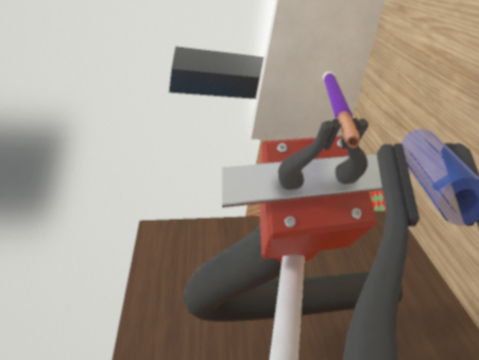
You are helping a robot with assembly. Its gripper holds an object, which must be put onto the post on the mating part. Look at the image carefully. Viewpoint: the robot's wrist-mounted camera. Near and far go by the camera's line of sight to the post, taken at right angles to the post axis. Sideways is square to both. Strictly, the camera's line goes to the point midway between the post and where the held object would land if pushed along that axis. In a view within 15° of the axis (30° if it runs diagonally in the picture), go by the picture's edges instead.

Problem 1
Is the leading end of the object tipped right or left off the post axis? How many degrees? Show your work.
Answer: Leading end at [419, 147]
20 mm back along its center line: [453, 188]
If it were straight, that would be at [449, 184]
The difference has a component of 2.1 px right
At about 4.59 px/mm, that's 2.1 / 4.59 = 0.5 mm
Its tail end leans asin(0.5 / 20) = 1° that way, so its leading end points left
Final answer: Left, 1°

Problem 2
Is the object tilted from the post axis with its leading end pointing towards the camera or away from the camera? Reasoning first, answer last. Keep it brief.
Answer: Leading end at [419, 147]
20 mm back along its center line: [453, 188]
If it were straight, that would be at [449, 184]
The difference has a component of 5.2 px away from the camera
At about 4.11 px/mm, that's 5.2 / 4.11 = 1.3 mm
Its tail end leans asin(1.3 / 20) = 4° that way, so its leading end points towards the camera
Final answer: Towards

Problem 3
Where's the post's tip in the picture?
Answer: [353, 141]

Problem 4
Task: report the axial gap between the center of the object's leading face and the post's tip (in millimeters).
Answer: 20.7 mm

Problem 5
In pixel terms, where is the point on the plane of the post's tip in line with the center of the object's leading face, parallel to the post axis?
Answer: [398, 122]

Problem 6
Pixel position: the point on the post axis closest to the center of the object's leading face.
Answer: [364, 171]
